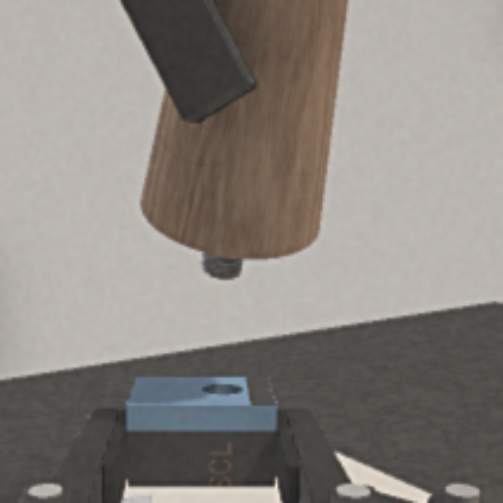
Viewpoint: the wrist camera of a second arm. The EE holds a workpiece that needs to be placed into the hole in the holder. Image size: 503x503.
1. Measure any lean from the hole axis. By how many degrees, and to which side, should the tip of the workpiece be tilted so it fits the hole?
8.3° to the right
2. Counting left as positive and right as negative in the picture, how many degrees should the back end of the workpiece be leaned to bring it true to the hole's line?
8.3°
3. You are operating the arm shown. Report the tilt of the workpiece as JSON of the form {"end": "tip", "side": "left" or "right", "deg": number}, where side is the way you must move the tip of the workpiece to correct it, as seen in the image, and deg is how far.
{"end": "tip", "side": "right", "deg": 8.3}
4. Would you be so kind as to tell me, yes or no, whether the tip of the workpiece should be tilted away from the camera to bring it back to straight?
No
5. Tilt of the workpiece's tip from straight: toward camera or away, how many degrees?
Away, 25.1°
